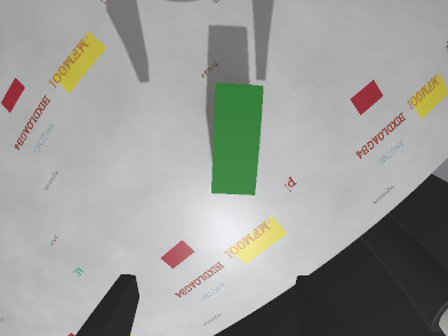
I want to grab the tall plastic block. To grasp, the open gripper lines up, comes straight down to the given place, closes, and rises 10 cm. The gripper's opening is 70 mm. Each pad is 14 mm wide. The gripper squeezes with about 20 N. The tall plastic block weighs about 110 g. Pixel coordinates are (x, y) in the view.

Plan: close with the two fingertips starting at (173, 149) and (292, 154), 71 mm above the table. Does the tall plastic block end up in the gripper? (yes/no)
no
